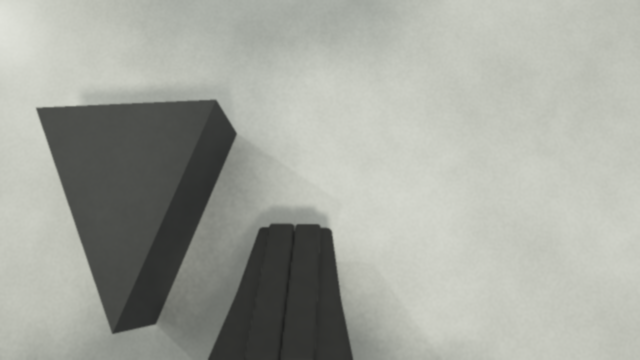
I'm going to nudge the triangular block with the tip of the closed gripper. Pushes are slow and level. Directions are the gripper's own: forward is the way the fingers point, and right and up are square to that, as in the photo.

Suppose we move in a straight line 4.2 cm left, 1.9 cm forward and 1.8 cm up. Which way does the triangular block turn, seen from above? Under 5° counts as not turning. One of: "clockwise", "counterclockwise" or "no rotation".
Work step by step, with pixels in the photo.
The push goes from (295, 245) to (148, 149).
In the photo, it goes mostly left.
The center of mass is at (143, 186). Projected to the push's height, it's at (153, 191).
The push's line passes above the center of mass.
Pushing left, above the center of mass, turns it counterclockwise.
Answer: counterclockwise

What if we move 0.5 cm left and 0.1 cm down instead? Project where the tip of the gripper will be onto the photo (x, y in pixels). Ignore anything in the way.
(276, 248)

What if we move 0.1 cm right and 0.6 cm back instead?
(297, 260)
